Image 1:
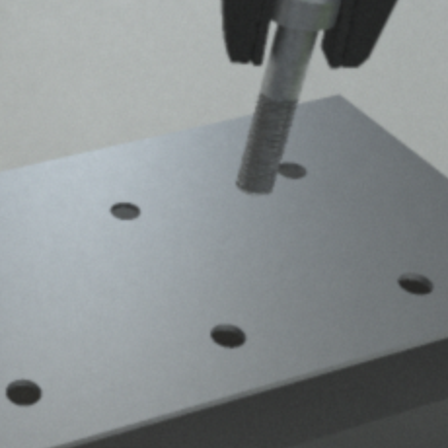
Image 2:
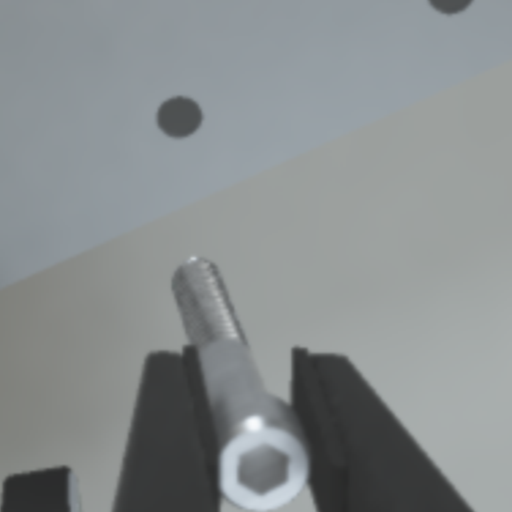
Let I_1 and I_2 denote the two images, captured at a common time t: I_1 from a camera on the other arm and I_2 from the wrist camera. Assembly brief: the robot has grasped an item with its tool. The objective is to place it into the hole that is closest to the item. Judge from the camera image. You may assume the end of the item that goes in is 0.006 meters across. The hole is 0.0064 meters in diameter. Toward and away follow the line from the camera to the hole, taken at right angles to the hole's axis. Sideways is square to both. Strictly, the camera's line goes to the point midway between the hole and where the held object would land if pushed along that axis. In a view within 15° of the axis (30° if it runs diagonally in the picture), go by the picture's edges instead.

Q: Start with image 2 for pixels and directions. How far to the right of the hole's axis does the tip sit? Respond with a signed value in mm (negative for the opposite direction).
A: -2.1
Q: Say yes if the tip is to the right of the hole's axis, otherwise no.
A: no
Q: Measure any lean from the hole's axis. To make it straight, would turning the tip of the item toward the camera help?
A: Yes
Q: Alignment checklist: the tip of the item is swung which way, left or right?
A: left
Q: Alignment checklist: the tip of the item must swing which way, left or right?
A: right
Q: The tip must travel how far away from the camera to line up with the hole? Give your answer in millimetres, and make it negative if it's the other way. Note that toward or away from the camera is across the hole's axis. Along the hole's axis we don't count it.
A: -1.0
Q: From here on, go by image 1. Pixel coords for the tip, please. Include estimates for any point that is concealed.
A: [253, 187]
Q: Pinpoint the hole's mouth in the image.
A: [228, 335]
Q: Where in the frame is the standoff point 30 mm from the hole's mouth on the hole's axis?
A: [259, 204]
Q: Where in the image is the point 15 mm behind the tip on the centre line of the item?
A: [277, 100]
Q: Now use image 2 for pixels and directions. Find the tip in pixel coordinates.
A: [196, 280]
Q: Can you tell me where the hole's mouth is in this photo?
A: [179, 117]
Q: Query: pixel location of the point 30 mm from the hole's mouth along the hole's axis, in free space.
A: [207, 247]
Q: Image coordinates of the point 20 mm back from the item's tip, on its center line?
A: [233, 386]
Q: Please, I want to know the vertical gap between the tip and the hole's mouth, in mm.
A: 34.3
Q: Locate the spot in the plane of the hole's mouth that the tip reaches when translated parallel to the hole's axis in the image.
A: [165, 126]
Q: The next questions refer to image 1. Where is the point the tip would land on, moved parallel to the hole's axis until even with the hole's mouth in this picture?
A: [218, 340]
